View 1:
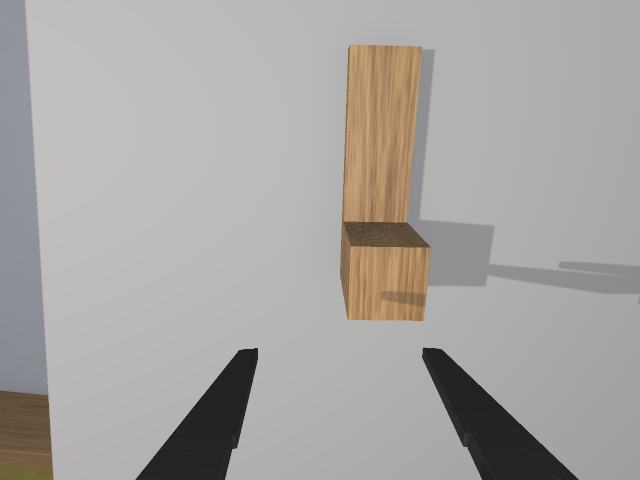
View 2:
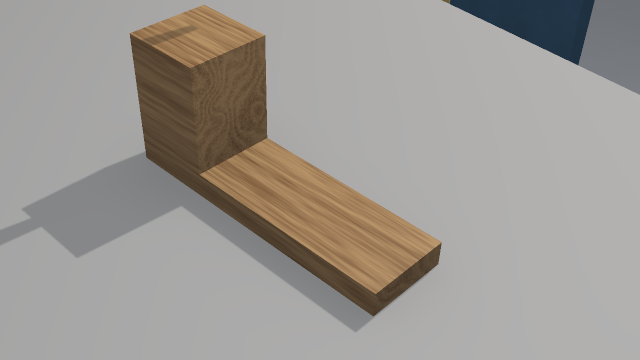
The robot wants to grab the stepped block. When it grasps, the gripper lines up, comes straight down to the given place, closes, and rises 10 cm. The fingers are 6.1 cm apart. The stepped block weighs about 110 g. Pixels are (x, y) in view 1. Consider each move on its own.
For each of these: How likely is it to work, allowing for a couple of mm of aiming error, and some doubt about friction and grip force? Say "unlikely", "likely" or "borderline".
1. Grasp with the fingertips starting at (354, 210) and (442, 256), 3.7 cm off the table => unlikely
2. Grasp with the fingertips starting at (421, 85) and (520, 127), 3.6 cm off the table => unlikely
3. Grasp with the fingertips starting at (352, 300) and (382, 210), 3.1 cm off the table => likely
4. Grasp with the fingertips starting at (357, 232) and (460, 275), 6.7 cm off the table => unlikely
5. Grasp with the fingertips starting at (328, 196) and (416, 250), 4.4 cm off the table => unlikely
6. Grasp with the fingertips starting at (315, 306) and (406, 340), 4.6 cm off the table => unlikely
